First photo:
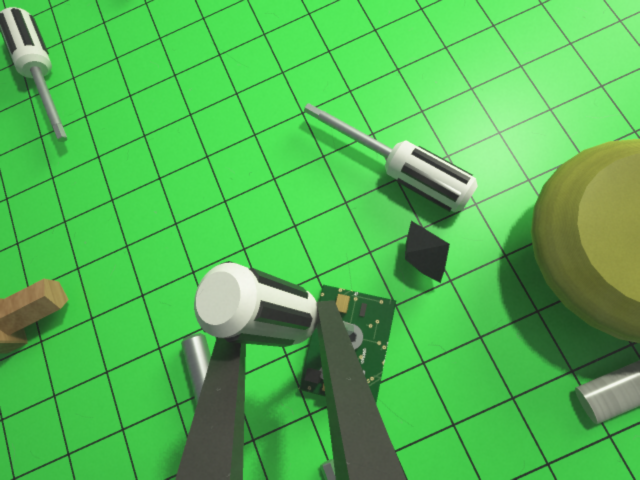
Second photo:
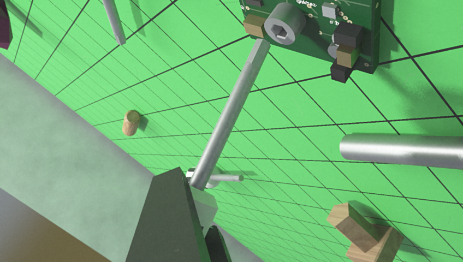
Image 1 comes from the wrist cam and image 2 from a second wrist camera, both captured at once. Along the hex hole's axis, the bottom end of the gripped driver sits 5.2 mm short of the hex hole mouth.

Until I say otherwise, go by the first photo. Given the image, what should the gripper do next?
Swing the gripped driver's rear end 16.6 deg right and 2.5 deg down in the image, pivoting on its tip. Roll it 17.2 deg clockwise, as seen from its rear end. Shift the gripped driver 3.5 mm down in the image. Then slide it straight in.

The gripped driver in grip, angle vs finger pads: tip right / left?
Right
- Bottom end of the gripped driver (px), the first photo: (349, 329)
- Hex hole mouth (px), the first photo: (349, 336)
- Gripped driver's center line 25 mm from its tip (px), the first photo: (329, 324)
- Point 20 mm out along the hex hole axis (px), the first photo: (347, 335)
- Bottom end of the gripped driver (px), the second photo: (264, 41)
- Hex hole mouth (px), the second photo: (279, 31)
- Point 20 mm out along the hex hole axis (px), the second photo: (249, 73)
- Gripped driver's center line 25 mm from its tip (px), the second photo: (234, 104)
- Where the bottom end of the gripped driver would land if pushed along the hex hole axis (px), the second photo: (271, 31)
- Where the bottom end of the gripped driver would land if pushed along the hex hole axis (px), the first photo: (349, 329)

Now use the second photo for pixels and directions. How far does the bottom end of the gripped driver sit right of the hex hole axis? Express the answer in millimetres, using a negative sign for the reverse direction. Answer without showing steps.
-2.3

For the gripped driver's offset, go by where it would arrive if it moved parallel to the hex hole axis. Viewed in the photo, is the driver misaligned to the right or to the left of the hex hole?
Left

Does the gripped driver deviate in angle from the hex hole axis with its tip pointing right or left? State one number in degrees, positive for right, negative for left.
-10.3

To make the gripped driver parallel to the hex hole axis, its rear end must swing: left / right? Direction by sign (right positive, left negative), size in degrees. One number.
-10.3
